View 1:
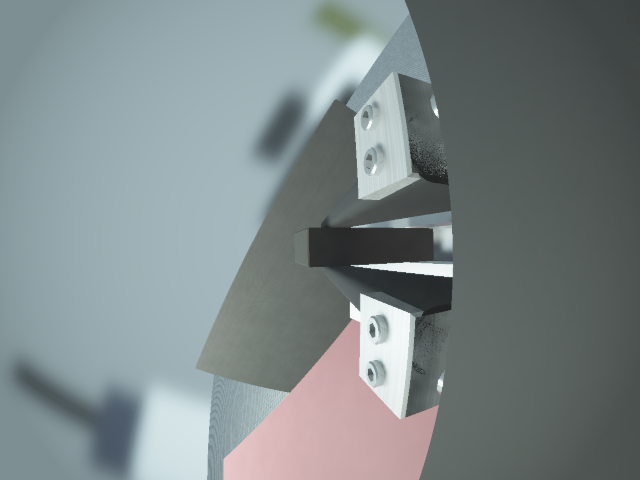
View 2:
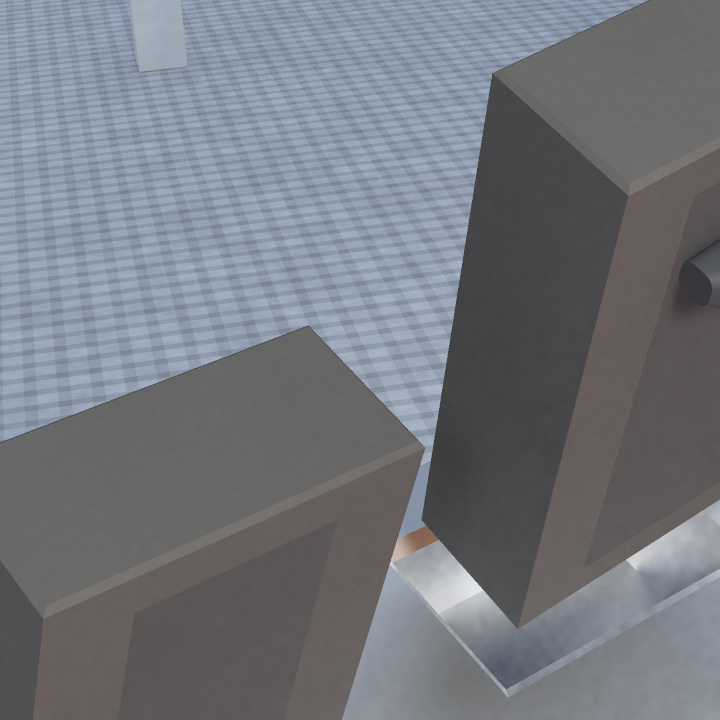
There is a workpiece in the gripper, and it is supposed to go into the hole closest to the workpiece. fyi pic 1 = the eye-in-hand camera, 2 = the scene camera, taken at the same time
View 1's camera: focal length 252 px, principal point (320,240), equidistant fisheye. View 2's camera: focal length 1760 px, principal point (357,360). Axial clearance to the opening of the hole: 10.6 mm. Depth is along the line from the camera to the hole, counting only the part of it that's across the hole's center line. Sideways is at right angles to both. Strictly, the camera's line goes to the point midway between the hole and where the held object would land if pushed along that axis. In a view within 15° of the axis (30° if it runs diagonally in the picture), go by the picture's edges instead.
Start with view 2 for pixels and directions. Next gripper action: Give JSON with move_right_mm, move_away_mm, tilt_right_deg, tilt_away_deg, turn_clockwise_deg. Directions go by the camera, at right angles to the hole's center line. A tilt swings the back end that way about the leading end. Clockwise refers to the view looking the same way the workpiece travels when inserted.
{"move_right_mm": 0.6, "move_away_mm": 2.3, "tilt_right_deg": 4, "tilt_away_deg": 10, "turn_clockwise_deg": 0}
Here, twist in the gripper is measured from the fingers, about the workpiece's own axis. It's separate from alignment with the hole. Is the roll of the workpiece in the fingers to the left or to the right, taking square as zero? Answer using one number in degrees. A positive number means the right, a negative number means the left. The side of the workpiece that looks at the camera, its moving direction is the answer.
0
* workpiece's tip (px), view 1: (414,245)
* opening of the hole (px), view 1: (429,243)
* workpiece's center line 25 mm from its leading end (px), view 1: (375,245)
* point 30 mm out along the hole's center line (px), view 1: (391,243)
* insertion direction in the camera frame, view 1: [0.91, 0.02, 0.41]
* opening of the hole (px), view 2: (578,548)
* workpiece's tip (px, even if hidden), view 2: (594,498)
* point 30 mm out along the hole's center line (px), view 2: (656,362)
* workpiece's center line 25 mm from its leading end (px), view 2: (636,354)
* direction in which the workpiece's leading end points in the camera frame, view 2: [-0.06, 0.63, 0.77]
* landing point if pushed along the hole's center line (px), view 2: (568,560)
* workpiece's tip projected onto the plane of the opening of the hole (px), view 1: (426,245)
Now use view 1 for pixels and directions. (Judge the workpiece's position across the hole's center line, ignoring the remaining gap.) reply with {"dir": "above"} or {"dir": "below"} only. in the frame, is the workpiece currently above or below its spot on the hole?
{"dir": "below"}
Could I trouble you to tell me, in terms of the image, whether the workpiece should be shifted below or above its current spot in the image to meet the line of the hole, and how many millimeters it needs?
Above, 0.8 mm
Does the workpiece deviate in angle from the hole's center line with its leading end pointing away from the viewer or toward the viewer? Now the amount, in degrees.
10 deg toward
